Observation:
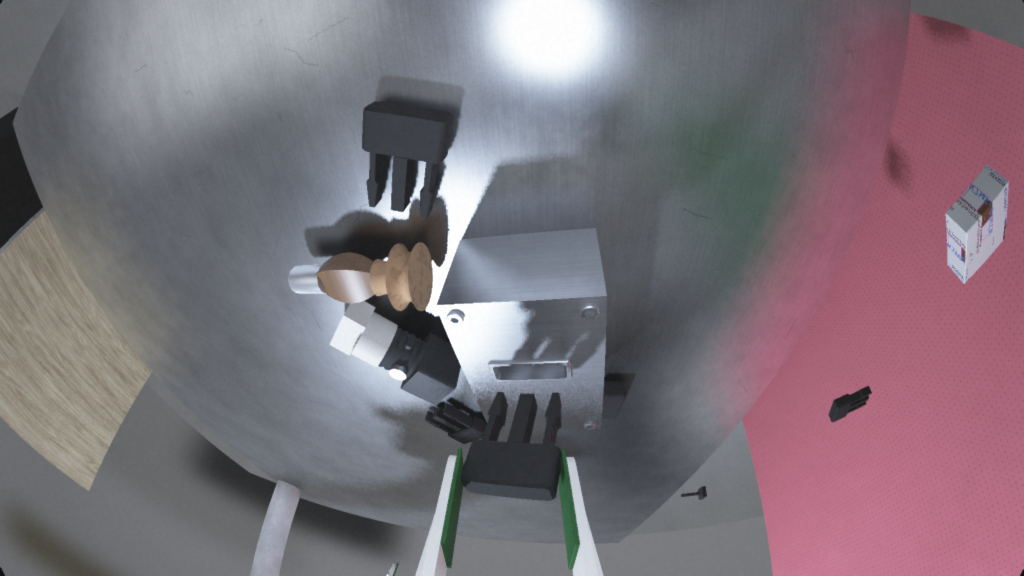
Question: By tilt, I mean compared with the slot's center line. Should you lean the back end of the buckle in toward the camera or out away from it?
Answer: away
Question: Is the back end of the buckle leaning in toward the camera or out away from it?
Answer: toward
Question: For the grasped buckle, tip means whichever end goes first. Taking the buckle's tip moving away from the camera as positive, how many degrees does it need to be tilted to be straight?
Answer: -8°
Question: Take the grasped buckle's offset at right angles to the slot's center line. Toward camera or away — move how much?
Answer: 6 mm toward the camera.
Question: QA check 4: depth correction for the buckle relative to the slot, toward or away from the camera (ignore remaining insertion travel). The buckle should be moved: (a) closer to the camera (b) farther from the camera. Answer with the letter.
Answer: a
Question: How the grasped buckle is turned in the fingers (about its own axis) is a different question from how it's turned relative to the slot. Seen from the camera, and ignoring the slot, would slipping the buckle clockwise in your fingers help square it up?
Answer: Yes
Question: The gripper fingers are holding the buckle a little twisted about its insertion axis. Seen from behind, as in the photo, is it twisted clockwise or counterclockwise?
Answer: Counterclockwise
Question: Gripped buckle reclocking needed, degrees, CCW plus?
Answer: -13°
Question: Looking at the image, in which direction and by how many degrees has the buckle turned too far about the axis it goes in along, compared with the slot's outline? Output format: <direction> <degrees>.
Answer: counterclockwise 5
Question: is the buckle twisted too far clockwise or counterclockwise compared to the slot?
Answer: counterclockwise
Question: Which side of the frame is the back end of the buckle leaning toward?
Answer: Left
